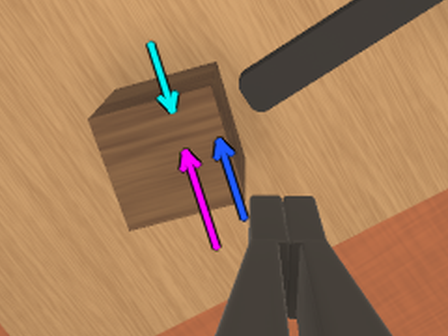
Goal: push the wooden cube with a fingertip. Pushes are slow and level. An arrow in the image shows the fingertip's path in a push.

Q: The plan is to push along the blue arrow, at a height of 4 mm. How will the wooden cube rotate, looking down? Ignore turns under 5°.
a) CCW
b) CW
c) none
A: a
